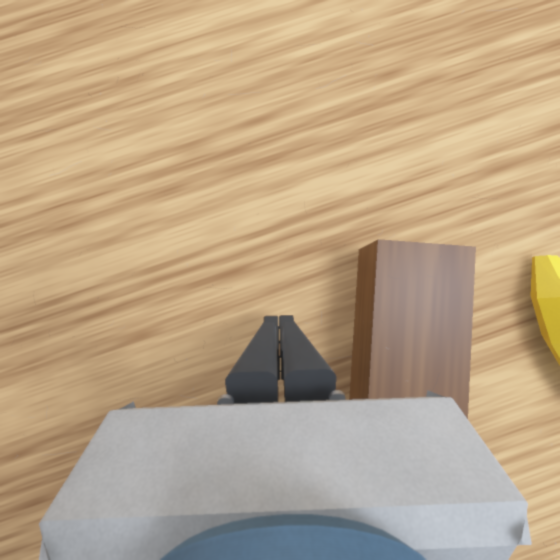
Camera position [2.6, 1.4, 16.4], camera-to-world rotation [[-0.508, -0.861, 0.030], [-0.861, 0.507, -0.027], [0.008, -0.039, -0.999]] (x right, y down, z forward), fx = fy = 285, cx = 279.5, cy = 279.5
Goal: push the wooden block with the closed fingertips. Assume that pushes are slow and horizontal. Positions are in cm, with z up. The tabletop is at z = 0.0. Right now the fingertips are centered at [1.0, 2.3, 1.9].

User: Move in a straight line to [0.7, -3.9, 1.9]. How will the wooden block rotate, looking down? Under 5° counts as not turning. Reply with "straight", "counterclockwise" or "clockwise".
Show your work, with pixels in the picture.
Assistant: The push goes from [279, 329] to [386, 270].
In the picture, it goes mostly right.
The center of mass is at [406, 336].
The push's line passes above the center of mass.
Pushing right, above the center of mass, turns it clockwise.
Answer: clockwise
